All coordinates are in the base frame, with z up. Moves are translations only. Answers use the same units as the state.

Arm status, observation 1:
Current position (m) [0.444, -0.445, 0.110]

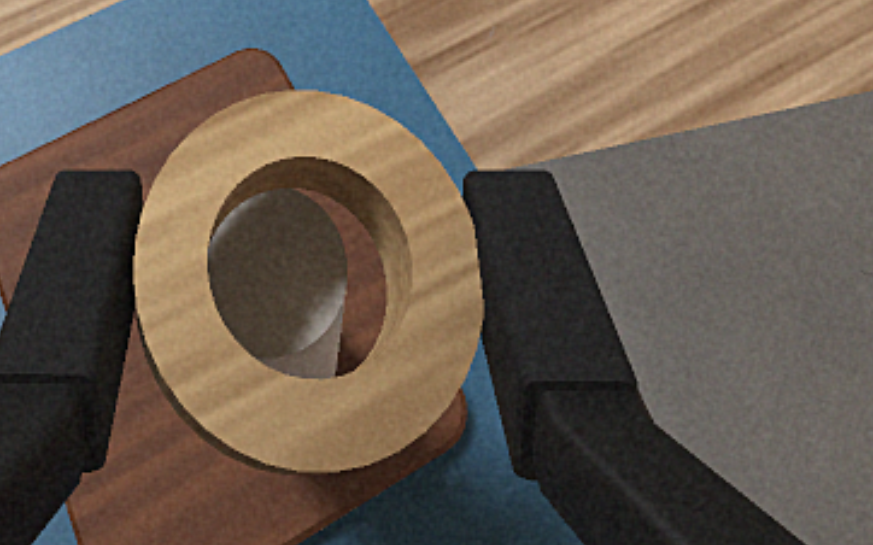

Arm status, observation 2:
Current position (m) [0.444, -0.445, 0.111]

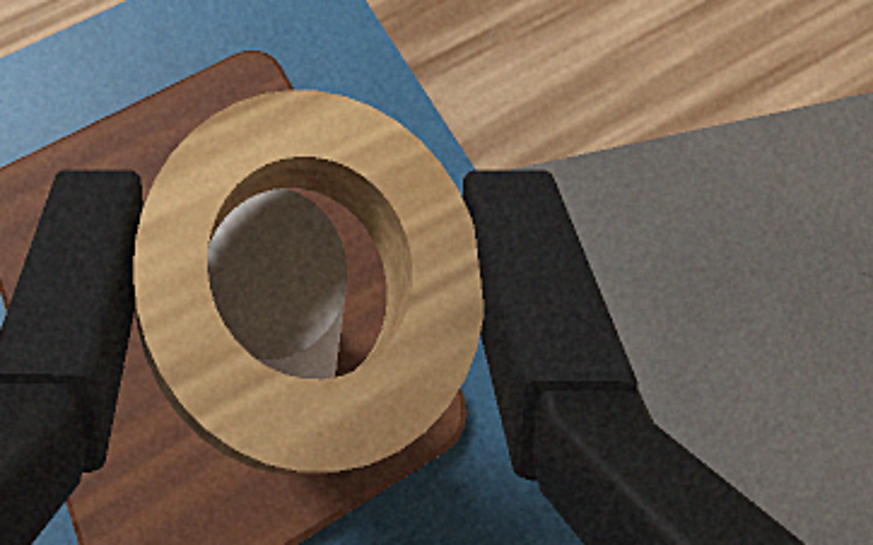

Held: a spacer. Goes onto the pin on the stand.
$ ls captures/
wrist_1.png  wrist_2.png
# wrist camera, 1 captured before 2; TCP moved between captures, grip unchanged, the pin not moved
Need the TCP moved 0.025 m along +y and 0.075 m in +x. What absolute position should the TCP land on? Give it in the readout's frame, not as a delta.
[0.519, -0.420, 0.111]
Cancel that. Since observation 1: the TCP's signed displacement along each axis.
[0.000, 0.000, 0.001]
